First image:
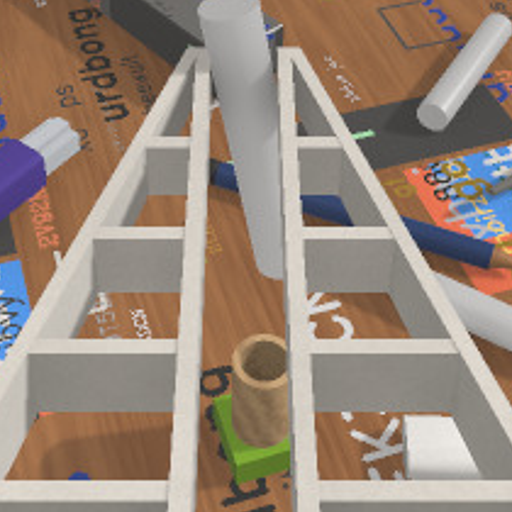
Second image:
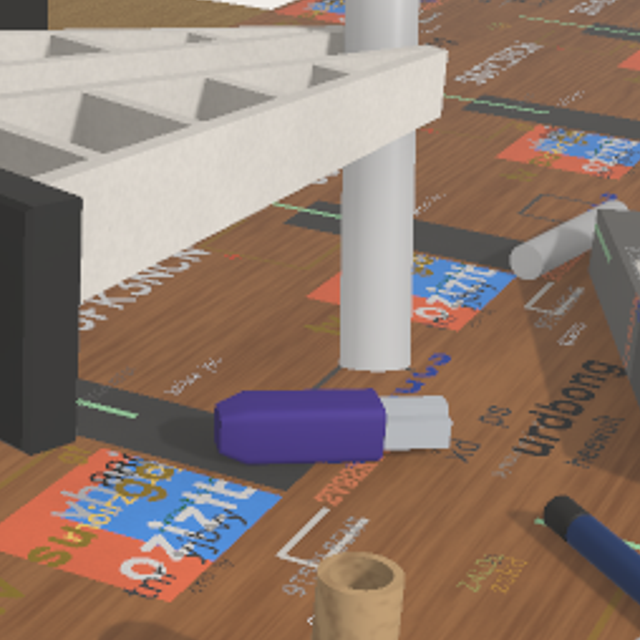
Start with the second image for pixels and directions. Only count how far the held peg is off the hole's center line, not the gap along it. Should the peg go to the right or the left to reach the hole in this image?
The right
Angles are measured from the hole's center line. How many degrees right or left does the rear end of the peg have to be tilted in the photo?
4.1° right.
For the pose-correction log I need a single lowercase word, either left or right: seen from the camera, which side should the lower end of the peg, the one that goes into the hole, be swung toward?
left
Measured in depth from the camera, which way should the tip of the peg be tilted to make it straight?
Away from the camera
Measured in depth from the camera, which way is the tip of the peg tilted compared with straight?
Toward the camera
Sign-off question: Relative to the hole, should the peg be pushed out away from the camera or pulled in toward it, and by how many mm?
Out away from the camera, 4.9 mm
